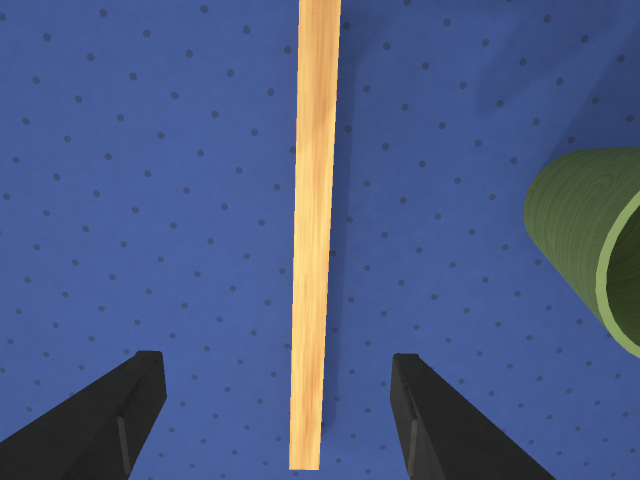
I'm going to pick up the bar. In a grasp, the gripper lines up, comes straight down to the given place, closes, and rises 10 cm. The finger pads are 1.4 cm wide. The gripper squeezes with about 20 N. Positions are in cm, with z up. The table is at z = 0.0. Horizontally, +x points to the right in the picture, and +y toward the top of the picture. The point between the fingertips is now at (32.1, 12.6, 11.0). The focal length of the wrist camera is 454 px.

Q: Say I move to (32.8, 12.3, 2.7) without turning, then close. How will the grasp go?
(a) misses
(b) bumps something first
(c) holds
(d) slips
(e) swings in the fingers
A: a
